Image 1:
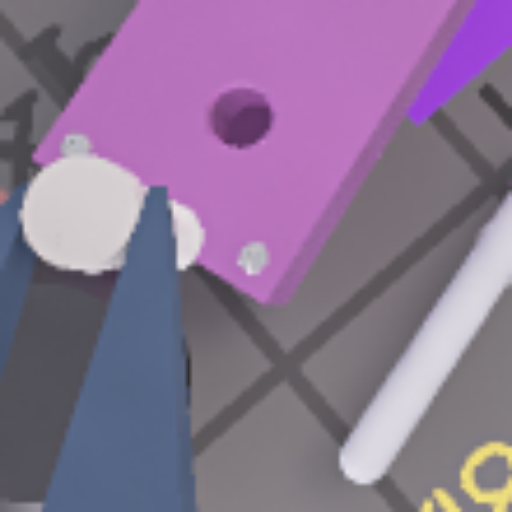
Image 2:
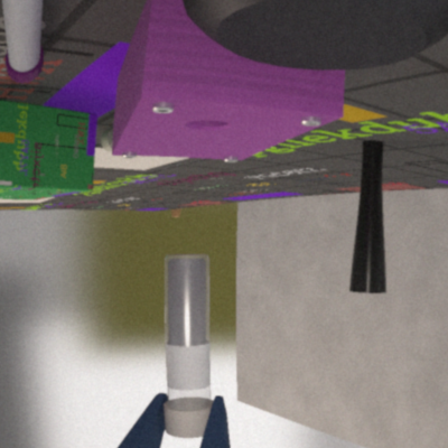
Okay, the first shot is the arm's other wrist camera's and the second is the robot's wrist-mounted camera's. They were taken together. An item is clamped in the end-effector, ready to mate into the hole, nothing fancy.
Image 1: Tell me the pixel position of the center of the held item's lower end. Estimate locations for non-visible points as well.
(167, 238)
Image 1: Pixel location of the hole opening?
(240, 116)
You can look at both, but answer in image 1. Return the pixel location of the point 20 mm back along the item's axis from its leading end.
(128, 226)
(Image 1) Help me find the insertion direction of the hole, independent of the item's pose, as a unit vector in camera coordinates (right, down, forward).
[-0.02, 0.19, 0.98]
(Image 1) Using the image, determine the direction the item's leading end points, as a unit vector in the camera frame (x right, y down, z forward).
[-0.02, 0.20, 0.98]
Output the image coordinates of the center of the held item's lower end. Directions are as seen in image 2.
(187, 254)
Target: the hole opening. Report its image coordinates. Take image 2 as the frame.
(208, 125)
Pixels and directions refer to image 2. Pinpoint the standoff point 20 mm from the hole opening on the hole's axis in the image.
(205, 203)
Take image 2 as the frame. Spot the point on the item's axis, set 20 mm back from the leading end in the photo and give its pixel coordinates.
(187, 348)
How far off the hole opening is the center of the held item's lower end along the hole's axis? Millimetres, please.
32.5 mm
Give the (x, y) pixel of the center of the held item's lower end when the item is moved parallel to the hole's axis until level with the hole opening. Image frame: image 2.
(193, 103)
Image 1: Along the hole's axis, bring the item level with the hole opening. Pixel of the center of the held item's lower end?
(214, 251)
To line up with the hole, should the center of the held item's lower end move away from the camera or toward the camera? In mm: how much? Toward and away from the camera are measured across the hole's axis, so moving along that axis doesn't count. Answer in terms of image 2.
away, 22.3 mm
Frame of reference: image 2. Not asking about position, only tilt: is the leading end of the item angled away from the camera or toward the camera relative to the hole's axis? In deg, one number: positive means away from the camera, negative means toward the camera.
0
